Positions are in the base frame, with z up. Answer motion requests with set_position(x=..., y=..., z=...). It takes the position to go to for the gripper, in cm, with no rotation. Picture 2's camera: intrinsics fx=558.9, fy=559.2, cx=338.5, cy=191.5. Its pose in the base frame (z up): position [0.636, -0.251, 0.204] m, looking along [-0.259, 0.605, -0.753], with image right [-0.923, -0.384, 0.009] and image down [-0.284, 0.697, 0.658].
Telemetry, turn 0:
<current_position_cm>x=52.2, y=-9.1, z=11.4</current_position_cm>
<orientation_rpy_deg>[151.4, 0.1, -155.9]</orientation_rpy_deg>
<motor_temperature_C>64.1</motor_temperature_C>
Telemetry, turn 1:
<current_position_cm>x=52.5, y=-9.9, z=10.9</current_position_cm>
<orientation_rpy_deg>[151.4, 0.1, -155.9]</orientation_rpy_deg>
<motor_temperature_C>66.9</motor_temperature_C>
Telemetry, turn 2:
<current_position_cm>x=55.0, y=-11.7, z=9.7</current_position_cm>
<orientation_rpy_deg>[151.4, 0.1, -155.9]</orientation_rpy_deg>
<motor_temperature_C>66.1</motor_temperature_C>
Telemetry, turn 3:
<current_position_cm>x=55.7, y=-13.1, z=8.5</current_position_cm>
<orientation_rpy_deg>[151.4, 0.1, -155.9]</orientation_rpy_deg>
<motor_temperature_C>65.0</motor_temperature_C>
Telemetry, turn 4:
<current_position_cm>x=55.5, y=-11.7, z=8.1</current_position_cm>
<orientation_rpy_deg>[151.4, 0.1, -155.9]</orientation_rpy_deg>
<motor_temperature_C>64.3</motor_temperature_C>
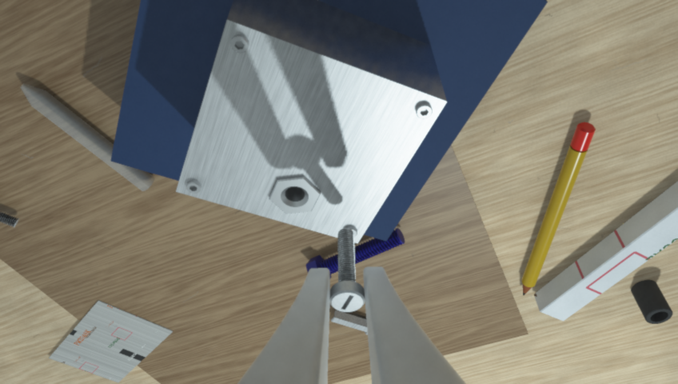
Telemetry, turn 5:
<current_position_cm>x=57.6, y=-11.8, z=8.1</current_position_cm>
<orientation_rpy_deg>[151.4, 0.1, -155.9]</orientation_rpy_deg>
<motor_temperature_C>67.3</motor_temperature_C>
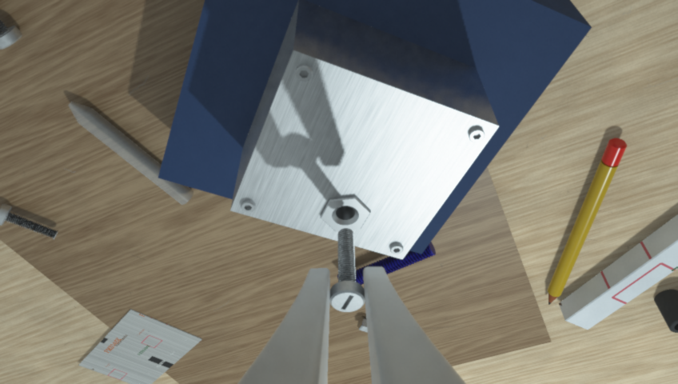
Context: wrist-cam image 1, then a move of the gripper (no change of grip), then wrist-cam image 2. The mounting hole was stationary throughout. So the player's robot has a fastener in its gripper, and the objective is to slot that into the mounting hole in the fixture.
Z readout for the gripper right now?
8.1 cm

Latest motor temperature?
67.3 C

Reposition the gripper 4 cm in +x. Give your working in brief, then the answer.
Now at x=57.6, y=-11.8, z=8.1
Move by x=4.0, y=0.0, z=0.0
x: 57.6 + 4.0 = 61.6
y: -11.8 + 0.0 = -11.8
z: 8.1 + 0.0 = 8.1
Answer: set_position(x=61.6, y=-11.8, z=8.1)
